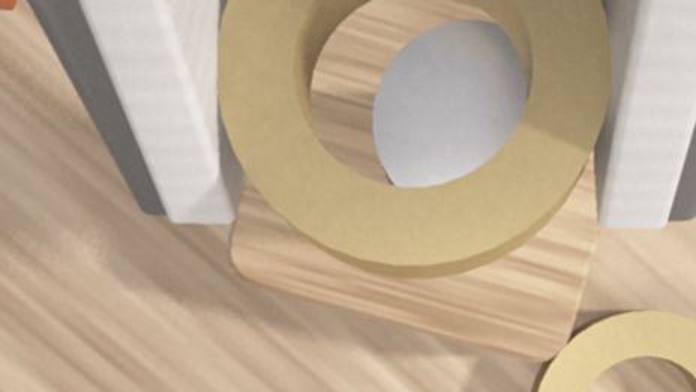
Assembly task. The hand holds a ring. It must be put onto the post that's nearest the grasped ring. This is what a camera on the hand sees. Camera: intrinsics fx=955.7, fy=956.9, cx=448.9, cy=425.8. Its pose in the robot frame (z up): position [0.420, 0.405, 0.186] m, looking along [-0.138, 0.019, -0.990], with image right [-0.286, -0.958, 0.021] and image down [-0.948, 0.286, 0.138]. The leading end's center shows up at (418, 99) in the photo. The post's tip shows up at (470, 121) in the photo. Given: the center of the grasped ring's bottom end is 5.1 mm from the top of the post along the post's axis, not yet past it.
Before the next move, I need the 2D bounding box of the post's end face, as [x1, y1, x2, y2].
[373, 20, 566, 220]
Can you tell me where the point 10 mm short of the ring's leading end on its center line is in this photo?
(413, 68)
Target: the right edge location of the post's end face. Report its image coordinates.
(567, 122)
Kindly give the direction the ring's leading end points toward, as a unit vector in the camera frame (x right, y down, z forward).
[0.03, -0.01, 1.00]
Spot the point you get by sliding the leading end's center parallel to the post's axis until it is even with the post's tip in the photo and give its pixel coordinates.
(418, 107)
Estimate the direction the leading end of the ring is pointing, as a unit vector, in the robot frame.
[-0.13, -0.01, -0.99]
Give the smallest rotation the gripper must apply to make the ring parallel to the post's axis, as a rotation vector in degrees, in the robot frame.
[1, -8, 0]
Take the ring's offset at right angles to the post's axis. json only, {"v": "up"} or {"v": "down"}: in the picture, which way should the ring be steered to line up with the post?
{"v": "down"}
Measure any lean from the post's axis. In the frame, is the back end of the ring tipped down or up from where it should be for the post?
up
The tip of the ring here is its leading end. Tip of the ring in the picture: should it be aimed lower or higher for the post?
higher
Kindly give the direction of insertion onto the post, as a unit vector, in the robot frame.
[0.00, 0.00, -1.00]
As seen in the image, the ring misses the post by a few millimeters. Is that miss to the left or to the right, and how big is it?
To the left, 6.3 mm
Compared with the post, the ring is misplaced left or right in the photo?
Left
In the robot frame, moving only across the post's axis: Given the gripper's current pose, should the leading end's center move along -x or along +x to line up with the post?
-x
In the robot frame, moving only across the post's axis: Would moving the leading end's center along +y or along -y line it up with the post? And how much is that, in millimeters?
-y, 5.5 mm
